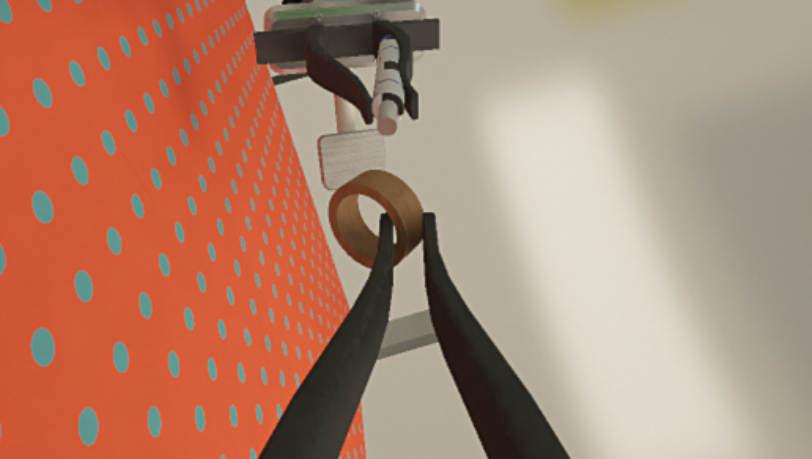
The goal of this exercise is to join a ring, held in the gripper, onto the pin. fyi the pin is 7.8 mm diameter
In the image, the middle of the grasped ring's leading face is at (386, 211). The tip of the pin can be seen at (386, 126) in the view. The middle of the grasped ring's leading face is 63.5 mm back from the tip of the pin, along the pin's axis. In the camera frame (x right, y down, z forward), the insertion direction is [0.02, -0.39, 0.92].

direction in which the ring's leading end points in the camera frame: [0.55, -0.33, 0.77]
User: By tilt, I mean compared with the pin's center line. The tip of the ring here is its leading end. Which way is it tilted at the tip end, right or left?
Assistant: right
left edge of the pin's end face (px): (376, 126)
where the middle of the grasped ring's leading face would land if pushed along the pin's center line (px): (390, 124)
